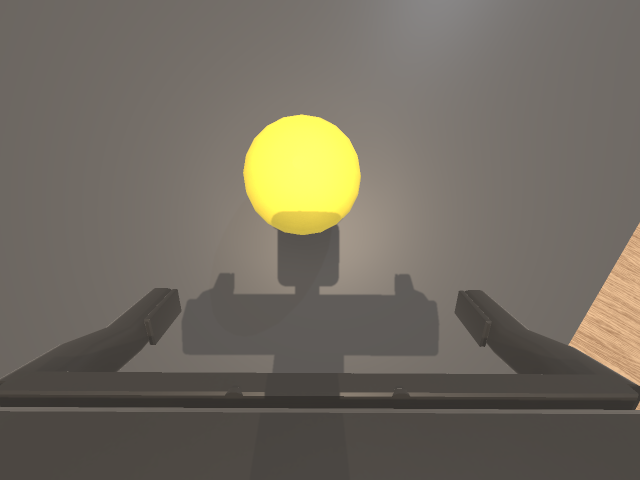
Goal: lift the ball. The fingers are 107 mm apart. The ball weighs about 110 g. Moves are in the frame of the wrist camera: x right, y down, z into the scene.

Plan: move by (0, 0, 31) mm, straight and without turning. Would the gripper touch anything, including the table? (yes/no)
no

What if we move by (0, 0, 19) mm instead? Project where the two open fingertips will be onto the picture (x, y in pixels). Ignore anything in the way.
(200, 291) and (435, 292)

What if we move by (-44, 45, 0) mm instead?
(66, 416) and (342, 418)

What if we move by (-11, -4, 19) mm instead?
(176, 283) and (412, 284)

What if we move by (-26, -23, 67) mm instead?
(190, 240) and (362, 241)

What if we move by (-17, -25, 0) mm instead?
(135, 235) and (411, 237)

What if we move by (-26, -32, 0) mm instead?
(113, 217) and (389, 219)

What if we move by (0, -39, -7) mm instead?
(170, 195) and (465, 197)
